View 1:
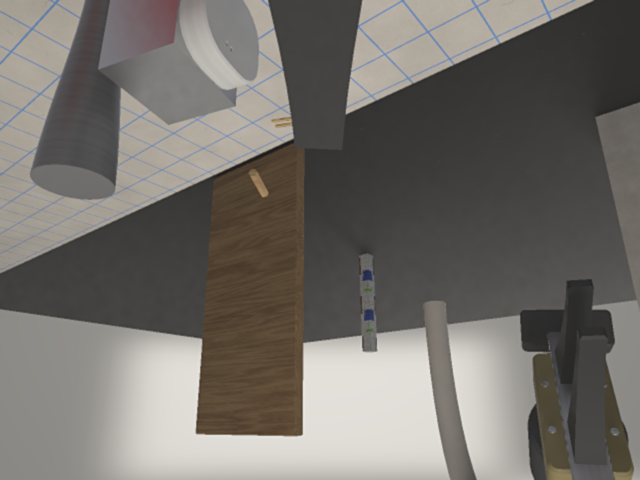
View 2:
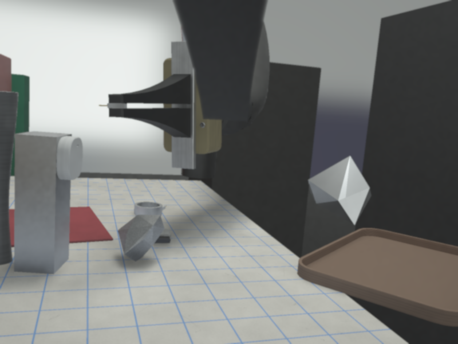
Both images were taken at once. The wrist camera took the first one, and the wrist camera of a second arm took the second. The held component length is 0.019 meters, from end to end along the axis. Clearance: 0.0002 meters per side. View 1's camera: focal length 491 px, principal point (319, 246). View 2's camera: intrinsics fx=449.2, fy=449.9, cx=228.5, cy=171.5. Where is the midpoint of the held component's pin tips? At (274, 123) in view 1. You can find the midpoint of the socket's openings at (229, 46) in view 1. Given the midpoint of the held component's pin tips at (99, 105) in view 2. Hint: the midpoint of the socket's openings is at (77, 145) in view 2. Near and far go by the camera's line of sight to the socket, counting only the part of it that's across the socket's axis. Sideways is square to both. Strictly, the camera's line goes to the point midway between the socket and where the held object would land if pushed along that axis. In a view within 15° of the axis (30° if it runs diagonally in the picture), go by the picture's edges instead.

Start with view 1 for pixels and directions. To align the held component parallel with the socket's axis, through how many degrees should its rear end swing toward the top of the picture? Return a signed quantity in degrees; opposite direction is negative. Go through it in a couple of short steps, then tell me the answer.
Tip at (274, 123)
10 mm back along its center line: (307, 118)
If it were straight, that would be at (306, 115)
The difference has a component of 3.4 px toward the bottom of the picture
At about 3.81 px/mm, that's 3.4 / 3.81 = 0.9 mm
Its rear end leans asin(0.9 / 10) = 5° that way, so its tip points toward the top of the picture
So: 5

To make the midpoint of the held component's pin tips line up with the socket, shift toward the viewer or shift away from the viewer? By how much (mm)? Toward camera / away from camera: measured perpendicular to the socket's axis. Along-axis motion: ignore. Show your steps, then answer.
View 1: tip at (274, 123), socket at (229, 46)
View 2: tip at (99, 105), socket at (77, 145)
Let g be the gap along the axis, d the offset away from view 1's camera, and s the offset downward in view 1
s ≈ 23.8 mm
In view 1 it looks 4.6 mm out along the axis: 0.9 g + 0.44 d - 0.04 s = 4.6
In view 2 it looks -29.9 mm across the axis (down is positive): 0.75 d - 0.66 s = -29.9
Solving: g = 15.4 mm, d = -18.9 mm
So: 18.9 mm away

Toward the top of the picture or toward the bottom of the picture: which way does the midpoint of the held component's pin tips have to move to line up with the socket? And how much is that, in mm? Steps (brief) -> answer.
Tip at (274, 123), socket at (229, 46)
Gap along the axis ≈ 15.2 mm
Pushed straight in, it lands at (227, 135)
Its miss has a component of 85.3 px toward the bottom of the picture
Scale that way ≈ 3.58 px/mm
Offset = 85.3 / 3.58 = 23.8 mm
So: 23.8 mm up
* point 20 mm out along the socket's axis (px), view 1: (287, 26)
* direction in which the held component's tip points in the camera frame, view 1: [-0.94, 0.06, 0.33]
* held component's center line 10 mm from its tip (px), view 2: (113, 105)
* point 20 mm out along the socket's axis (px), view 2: (105, 147)
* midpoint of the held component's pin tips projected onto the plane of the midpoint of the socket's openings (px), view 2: (78, 103)

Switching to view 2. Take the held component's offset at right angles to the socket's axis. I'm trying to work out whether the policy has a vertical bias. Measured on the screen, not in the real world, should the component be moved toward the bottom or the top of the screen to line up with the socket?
Bottom

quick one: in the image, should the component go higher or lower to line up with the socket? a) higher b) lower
b
